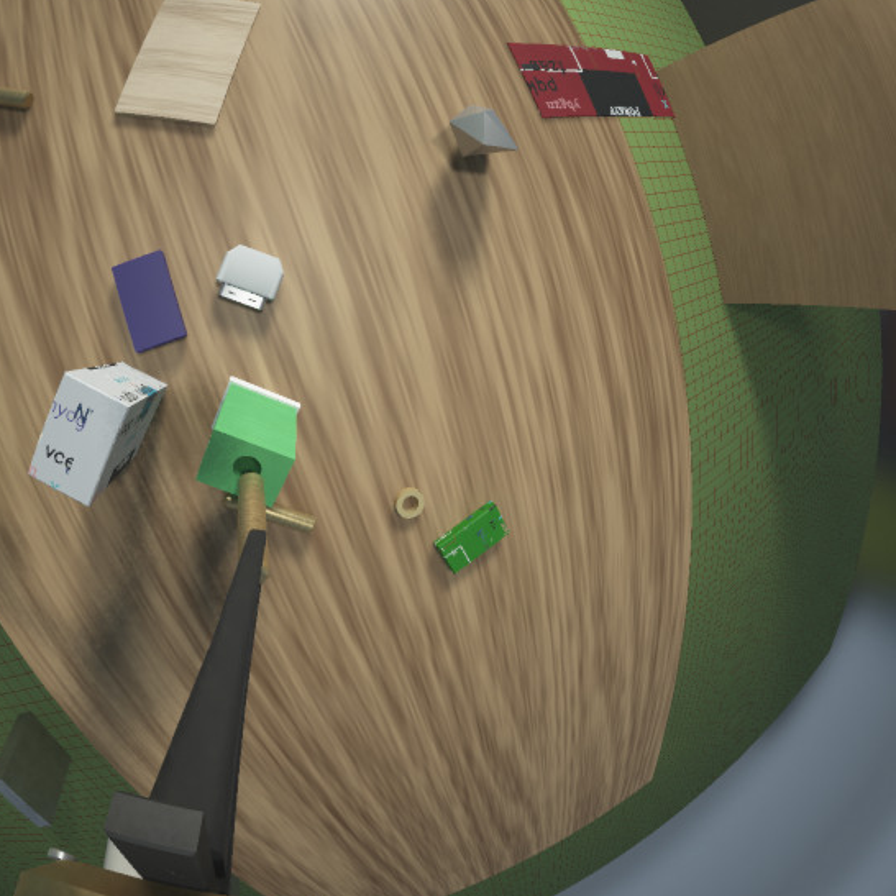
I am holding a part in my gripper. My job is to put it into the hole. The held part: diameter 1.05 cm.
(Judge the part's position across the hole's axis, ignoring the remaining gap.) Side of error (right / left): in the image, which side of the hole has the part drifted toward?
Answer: Right
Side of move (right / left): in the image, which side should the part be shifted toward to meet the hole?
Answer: Left
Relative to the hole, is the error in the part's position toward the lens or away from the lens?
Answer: Away from the lens
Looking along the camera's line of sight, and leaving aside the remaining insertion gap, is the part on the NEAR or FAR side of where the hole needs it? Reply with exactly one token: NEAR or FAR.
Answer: FAR
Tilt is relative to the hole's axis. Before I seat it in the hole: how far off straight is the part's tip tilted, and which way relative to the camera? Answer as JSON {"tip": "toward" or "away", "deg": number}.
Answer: {"tip": "toward", "deg": 5}
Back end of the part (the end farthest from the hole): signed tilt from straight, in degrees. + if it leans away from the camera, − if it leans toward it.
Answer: 5°
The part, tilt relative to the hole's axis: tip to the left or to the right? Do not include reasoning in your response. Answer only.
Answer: left
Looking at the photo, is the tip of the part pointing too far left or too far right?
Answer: It's pointing too far left.
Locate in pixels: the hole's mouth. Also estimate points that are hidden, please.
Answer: [247, 468]
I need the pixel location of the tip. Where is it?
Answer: [251, 481]
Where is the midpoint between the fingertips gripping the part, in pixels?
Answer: [257, 549]
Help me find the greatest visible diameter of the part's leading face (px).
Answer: 20 px
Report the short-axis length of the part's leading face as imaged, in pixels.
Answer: 16 px
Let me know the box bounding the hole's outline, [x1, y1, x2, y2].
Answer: [232, 455, 261, 480]
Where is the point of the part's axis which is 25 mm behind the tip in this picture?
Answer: [252, 525]
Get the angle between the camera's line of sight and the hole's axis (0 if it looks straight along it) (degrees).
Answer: 33°
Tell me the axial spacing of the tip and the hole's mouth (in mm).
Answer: 2.7 mm
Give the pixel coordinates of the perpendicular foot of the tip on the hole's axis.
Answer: [246, 472]
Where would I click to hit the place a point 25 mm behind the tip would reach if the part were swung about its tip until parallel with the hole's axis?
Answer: [244, 519]
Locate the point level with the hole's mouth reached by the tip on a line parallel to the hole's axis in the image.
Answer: [251, 477]
